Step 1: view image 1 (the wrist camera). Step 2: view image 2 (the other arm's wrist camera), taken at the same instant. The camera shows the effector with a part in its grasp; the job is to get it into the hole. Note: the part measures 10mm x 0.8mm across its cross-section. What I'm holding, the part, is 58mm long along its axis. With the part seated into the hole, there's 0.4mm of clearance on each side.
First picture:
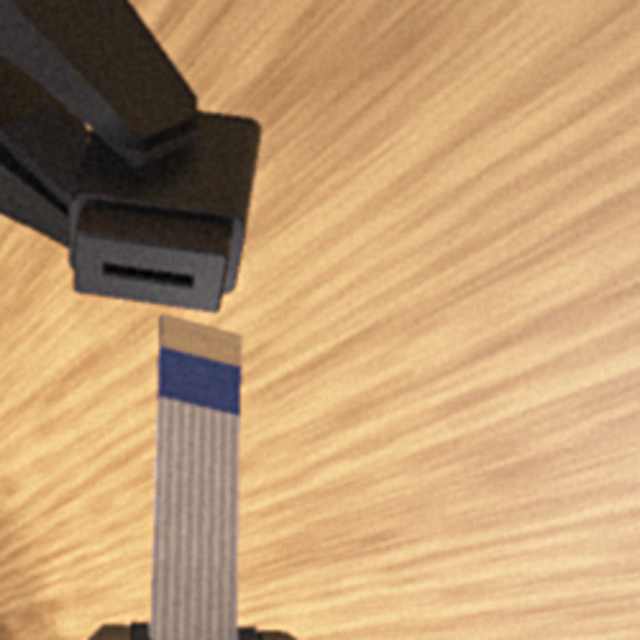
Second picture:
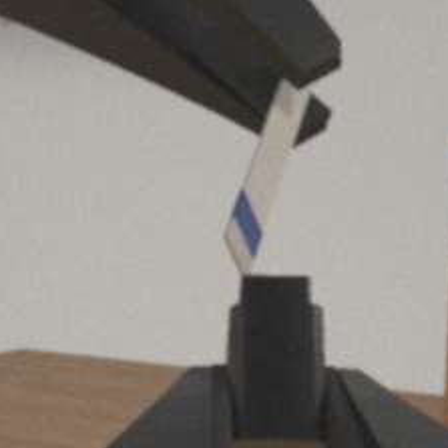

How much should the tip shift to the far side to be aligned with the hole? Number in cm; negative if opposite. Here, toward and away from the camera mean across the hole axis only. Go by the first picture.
0.52
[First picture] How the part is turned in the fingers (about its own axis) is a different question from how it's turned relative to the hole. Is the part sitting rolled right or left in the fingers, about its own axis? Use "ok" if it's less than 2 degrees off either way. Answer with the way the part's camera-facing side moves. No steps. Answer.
Right
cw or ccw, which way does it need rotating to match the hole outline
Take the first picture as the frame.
ccw
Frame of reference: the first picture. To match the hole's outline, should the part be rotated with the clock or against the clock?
against
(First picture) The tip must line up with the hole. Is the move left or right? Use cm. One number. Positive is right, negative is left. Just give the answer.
-0.72
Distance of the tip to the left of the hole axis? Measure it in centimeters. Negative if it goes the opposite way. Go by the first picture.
-0.72
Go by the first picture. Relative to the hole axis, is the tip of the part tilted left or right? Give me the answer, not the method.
Left
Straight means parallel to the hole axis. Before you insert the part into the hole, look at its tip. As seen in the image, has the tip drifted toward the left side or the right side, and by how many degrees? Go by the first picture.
The left side, 9 degrees
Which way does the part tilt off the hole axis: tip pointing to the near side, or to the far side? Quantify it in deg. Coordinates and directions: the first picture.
15 degrees to the near side
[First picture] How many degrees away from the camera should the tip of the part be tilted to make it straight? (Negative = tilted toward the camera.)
15°
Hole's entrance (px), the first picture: [148, 275]
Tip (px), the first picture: [201, 325]
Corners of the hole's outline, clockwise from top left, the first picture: [104, 264], [192, 276], [191, 286], [104, 274]
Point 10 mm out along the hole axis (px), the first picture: [135, 334]
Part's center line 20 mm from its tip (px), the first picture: [197, 492]
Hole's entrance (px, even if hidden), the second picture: [270, 306]
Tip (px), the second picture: [235, 259]
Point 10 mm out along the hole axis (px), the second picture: [269, 245]
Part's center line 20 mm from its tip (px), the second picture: [267, 168]
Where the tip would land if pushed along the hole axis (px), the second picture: [235, 328]
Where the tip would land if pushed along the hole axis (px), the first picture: [214, 252]
